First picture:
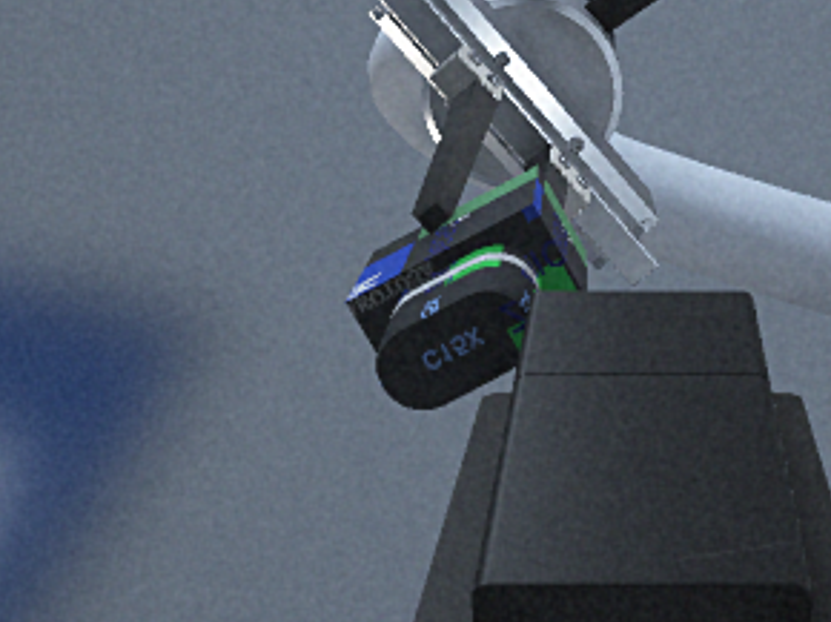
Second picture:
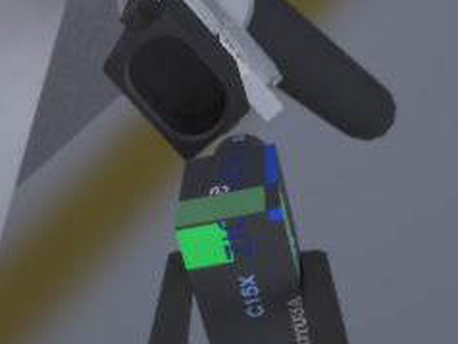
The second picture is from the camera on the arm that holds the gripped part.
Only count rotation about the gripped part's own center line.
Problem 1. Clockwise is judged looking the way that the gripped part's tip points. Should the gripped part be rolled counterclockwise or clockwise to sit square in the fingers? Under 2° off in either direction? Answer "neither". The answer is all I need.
Clockwise
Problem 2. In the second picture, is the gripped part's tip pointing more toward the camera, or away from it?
Away
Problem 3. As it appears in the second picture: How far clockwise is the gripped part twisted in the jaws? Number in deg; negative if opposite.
-12
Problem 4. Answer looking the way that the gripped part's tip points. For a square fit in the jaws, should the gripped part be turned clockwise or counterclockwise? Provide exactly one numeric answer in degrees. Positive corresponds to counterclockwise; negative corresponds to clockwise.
-12
